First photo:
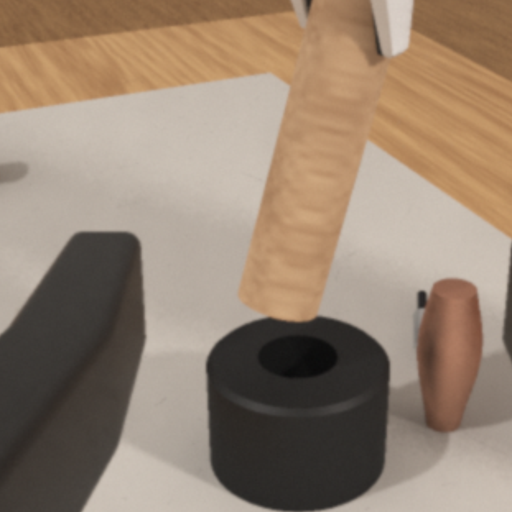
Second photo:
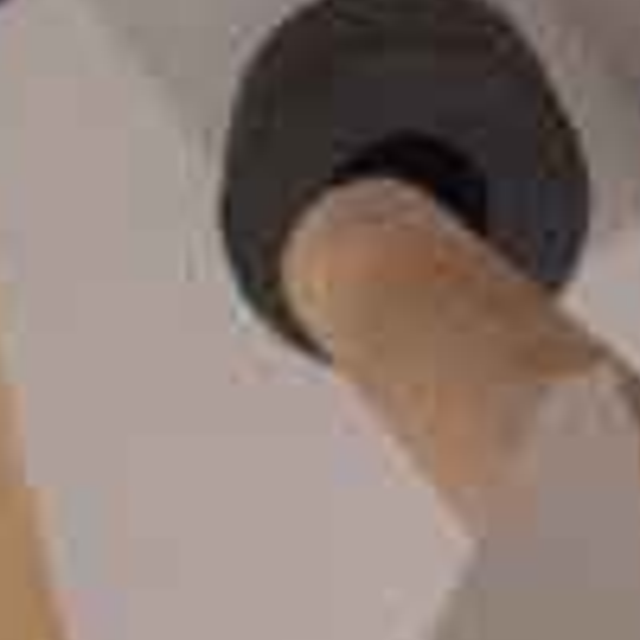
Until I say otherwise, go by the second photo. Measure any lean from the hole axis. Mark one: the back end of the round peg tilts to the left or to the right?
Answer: right
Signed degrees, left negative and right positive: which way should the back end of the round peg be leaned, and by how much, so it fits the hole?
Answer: -16°
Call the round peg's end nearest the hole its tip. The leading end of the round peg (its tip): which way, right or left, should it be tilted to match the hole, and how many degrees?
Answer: Right, 16°
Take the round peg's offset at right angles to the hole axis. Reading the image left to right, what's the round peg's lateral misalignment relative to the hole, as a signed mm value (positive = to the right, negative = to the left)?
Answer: -6.5 mm
